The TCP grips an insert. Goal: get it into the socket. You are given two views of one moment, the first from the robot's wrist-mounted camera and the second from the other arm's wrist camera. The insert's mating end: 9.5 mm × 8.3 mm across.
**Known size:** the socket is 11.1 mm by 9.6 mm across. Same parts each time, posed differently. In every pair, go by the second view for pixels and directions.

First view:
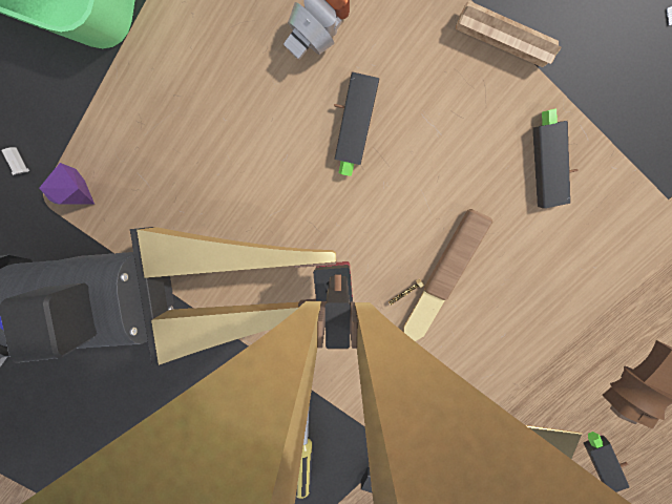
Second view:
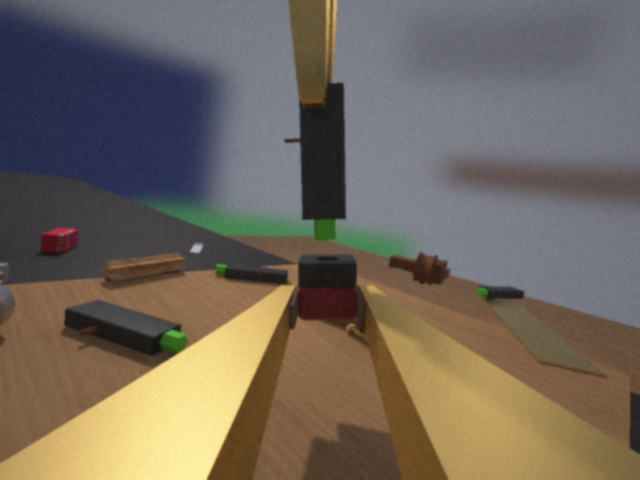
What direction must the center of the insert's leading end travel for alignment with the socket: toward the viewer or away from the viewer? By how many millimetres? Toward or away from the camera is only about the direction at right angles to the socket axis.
toward, 3.6 mm
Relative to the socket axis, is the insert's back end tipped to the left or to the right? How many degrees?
left, 1 degree
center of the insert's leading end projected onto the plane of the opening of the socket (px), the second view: [325, 257]

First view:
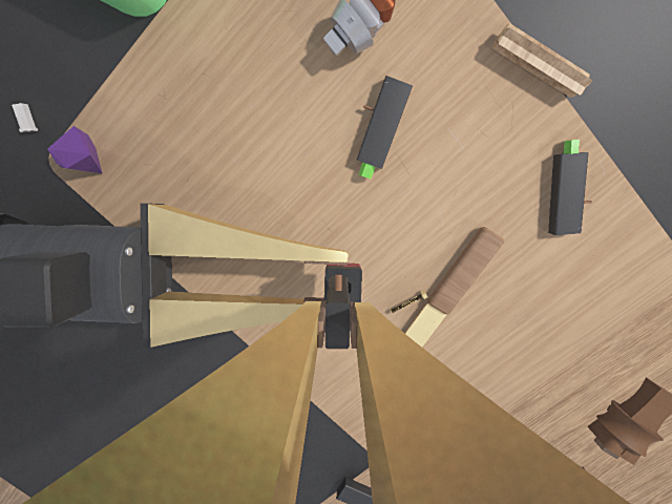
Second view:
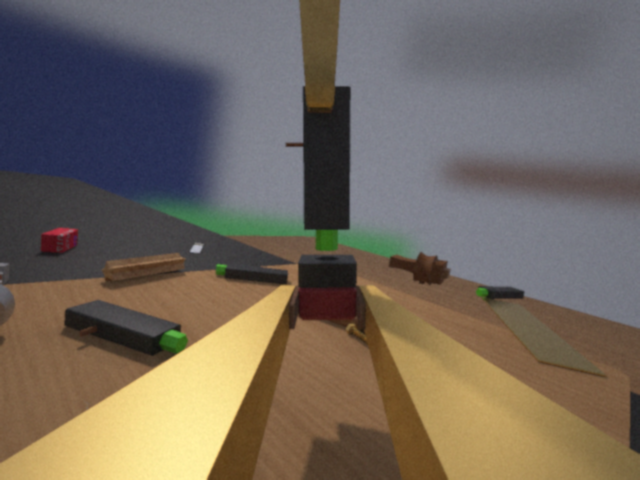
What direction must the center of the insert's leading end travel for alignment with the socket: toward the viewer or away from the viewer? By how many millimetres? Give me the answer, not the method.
away, 2.8 mm
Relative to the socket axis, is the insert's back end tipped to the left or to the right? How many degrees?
0 degrees
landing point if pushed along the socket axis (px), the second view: [326, 259]

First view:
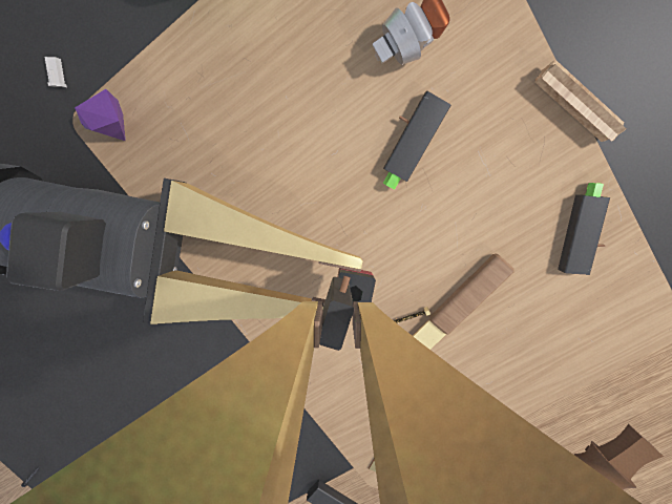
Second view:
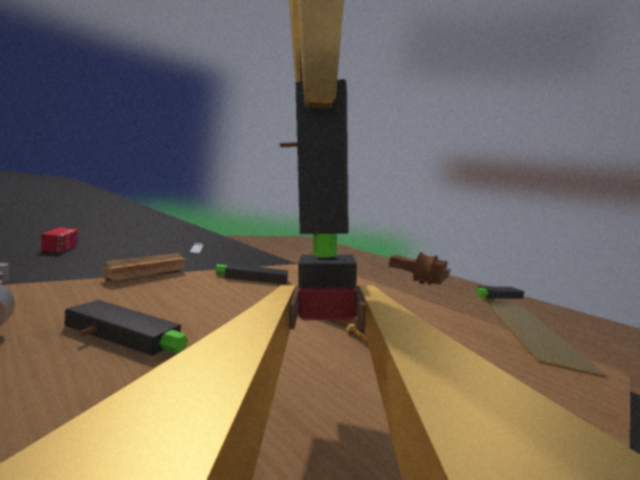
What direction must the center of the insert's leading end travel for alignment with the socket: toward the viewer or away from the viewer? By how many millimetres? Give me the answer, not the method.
away, 10.9 mm
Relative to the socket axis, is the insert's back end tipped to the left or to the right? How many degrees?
left, 1 degree
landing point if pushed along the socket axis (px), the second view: [325, 263]

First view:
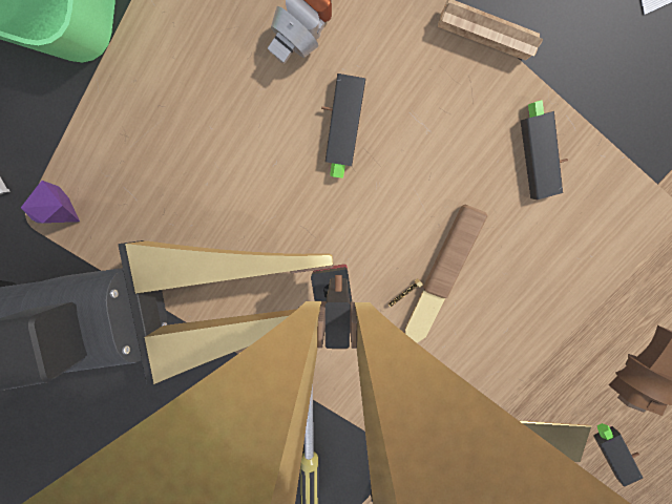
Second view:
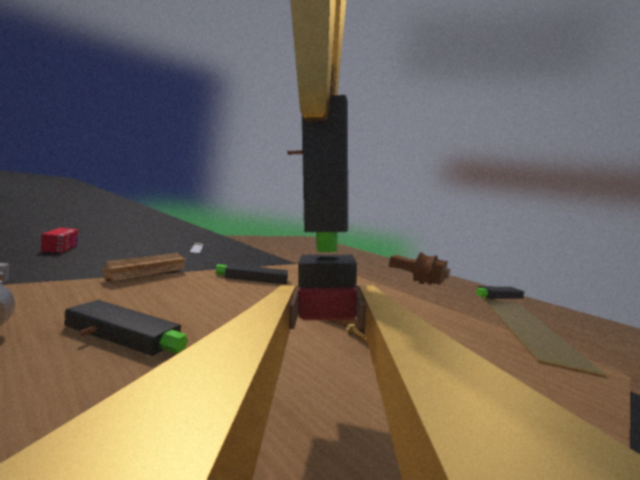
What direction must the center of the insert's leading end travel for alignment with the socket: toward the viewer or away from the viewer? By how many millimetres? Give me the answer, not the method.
toward, 4.0 mm
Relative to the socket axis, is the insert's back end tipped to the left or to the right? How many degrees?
left, 1 degree
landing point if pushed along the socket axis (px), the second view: [326, 256]
